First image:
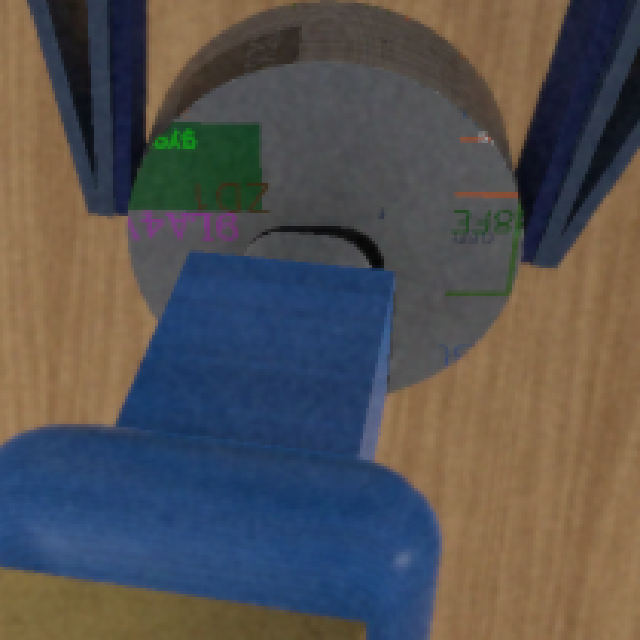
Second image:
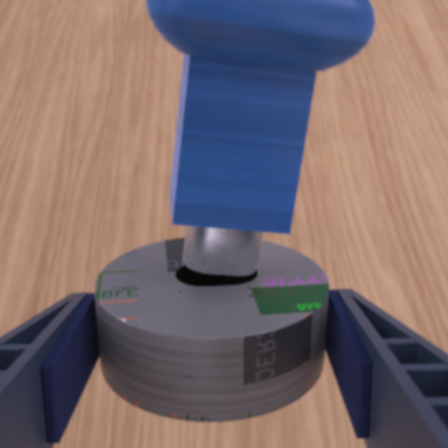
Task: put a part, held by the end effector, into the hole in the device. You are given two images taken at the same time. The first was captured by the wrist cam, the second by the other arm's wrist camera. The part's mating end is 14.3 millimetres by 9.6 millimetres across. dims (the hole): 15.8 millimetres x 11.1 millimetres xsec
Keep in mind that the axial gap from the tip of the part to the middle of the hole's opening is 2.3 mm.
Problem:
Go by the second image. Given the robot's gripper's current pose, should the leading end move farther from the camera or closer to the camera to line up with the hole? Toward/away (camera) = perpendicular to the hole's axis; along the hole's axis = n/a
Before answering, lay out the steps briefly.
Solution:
The second image: leading end at (220, 265), hole at (216, 273)
The first image: leading end at (307, 268), hole at (313, 268)
Let g be the gap along the axis, d the offset away from the second image's camera, and s the offset to the right in the second image
s ≈ 0.7 mm
In the second image it looks 1.4 mm out along the axis: 0.91 g + 0.42 d = 1.4
In the first image it looks 0.0 mm out along the axis: 0.55 g + 0.83 d - 0.04 s = 0.0
Solving: g = 2.2 mm, d = -1.4 mm
So: Farther
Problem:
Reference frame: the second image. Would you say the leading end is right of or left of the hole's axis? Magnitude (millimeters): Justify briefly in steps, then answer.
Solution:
Leading end at (220, 265), hole at (216, 273)
Gap along the axis ≈ 2.3 mm
Pushed straight in, it lands at (220, 276)
Its miss has a component of 3.6 px right
Scale that way ≈ 5.28 px/mm
Offset = 3.6 / 5.28 = 0.7 mm
So: Right, 0.7 mm
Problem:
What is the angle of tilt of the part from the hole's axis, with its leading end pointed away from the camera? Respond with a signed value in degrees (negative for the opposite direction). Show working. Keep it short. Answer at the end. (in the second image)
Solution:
Leading end at (220, 265)
30 mm back along its center line: (241, 104)
If it were straight, that would be at (219, 104)
The difference has a component of 1.7 px farther from the camera
At about 1.06 px/mm, that's 1.7 / 1.06 = 1.6 mm
Its tail end leans asin(1.6 / 30) = 3° that way, so its leading end points closer to the camera
So: -3
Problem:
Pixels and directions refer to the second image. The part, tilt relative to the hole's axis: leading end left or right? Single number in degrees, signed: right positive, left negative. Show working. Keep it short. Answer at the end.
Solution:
Leading end at (220, 265)
30 mm back along its center line: (241, 104)
If it were straight, that would be at (219, 104)
The difference has a component of 21.5 px right
At about 5.83 px/mm, that's 21.5 / 5.83 = 3.7 mm
Its tail end leans asin(3.7 / 30) = 7° that way, so its leading end points left
So: -7
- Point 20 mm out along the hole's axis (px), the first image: (305, 381)
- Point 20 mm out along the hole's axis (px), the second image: (216, 171)
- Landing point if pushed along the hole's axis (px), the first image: (308, 257)
